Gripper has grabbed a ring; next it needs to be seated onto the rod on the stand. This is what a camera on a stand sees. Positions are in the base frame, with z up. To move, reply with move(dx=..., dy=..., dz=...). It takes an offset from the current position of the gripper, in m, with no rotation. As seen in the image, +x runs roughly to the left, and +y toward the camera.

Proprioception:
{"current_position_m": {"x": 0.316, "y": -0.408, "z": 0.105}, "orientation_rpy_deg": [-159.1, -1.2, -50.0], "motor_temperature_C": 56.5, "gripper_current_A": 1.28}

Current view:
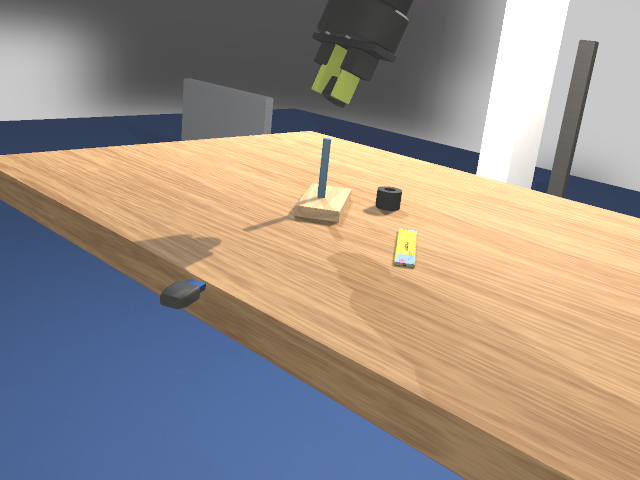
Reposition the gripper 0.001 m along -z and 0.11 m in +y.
move(dx=0.000, dy=0.110, dz=-0.001)
